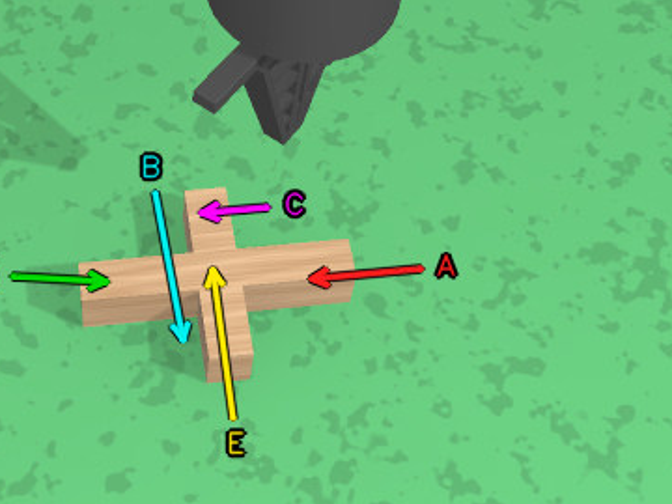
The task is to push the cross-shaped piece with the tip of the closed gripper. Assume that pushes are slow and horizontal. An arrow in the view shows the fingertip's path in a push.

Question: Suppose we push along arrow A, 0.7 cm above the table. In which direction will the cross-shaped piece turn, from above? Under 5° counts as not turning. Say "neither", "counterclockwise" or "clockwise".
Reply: neither
